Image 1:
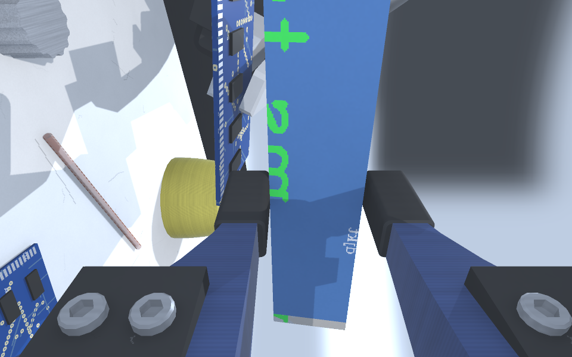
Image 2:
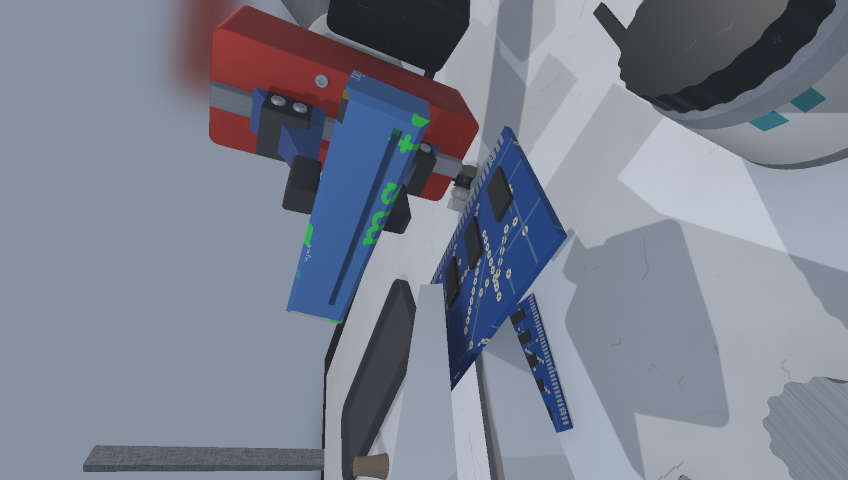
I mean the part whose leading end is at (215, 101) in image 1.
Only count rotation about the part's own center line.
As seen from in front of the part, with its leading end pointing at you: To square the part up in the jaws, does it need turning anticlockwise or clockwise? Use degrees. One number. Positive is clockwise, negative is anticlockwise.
21
